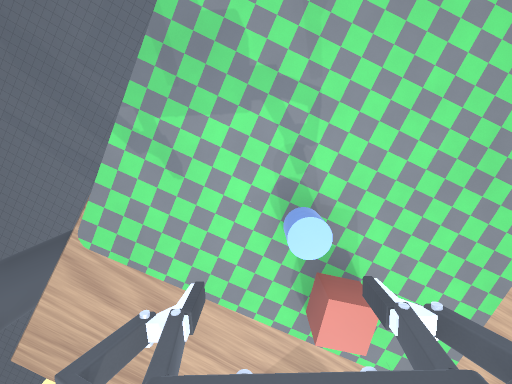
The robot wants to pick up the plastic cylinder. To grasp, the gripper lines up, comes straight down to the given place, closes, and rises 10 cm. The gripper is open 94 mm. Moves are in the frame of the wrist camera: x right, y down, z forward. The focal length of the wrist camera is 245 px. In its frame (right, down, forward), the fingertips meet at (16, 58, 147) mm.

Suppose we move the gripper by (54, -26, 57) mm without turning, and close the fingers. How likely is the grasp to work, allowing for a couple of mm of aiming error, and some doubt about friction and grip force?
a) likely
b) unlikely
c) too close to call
c

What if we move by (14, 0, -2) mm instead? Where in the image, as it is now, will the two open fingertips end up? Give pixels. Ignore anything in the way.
(228, 291) and (388, 287)

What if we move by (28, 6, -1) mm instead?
(250, 302) and (409, 297)
